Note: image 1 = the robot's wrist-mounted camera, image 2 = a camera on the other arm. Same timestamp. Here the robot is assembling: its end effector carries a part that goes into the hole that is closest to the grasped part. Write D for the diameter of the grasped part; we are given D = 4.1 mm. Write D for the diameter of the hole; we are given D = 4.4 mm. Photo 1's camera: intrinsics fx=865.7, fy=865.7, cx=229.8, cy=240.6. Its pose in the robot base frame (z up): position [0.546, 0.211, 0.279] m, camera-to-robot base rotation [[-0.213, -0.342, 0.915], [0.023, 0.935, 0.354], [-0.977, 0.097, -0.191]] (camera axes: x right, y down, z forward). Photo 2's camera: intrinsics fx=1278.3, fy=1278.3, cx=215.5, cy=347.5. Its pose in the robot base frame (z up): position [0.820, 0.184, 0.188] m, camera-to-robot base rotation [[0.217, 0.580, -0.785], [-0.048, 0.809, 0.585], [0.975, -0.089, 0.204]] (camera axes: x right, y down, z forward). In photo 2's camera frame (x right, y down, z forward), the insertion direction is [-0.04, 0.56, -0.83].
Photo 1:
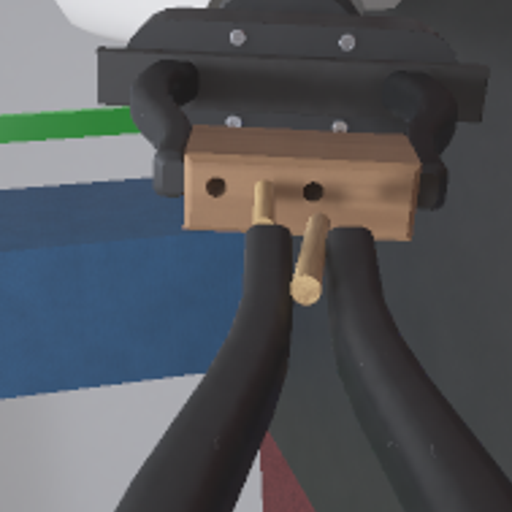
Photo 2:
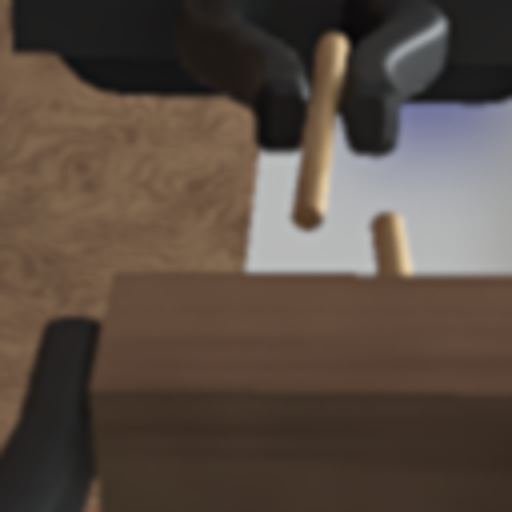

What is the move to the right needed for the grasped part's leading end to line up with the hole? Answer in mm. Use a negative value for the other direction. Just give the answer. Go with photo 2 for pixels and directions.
-0.1
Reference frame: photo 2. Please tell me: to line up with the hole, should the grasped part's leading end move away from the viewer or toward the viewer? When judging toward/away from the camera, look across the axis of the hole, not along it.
away
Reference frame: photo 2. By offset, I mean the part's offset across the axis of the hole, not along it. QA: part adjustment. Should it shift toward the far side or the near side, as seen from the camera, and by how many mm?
Far side, 1.3 mm
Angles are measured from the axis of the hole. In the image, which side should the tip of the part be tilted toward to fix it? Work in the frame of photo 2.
Right
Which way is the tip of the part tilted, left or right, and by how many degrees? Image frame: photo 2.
Left, 6.7 degrees
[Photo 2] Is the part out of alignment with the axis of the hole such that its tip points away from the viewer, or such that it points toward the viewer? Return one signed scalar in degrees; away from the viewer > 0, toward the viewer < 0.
+8.5
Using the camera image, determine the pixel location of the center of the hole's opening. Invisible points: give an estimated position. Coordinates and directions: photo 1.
(313, 192)
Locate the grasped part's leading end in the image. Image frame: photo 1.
(319, 223)
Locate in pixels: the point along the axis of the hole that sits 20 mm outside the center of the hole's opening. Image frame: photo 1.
(318, 228)
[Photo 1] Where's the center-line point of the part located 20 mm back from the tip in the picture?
(313, 250)
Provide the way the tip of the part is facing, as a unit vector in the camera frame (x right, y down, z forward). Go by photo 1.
[0.14, -0.23, 0.96]
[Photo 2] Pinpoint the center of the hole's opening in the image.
(310, 317)
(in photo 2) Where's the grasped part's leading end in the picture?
(306, 218)
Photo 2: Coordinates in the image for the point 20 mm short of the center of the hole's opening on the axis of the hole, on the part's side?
(306, 230)
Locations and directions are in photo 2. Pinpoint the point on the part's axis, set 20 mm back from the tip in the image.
(320, 129)
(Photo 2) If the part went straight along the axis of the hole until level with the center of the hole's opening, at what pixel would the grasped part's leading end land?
(311, 307)
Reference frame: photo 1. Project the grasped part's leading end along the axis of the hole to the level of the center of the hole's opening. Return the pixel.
(313, 186)
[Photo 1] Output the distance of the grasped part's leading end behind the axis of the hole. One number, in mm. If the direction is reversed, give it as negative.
-1.3
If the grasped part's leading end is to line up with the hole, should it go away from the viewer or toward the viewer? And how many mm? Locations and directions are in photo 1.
1.3 mm away
